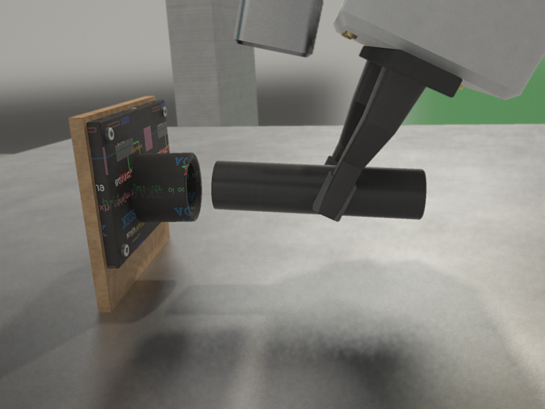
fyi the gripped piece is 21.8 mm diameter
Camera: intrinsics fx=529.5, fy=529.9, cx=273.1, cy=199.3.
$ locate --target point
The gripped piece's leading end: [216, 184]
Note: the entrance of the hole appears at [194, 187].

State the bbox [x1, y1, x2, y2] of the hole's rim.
[187, 162, 200, 211]
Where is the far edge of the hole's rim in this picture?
[200, 186]
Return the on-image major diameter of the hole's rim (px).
49
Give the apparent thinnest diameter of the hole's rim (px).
12
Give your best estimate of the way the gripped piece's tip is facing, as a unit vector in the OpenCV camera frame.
[-0.99, -0.05, 0.11]
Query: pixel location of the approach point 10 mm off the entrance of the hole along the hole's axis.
[216, 186]
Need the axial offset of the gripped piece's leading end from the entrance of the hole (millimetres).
10.2
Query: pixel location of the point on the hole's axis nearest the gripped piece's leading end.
[216, 186]
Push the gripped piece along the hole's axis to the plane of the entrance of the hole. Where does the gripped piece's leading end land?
[194, 185]
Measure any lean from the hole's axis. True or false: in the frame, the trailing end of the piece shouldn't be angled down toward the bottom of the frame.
True
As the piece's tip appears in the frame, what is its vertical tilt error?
Tip tilted up
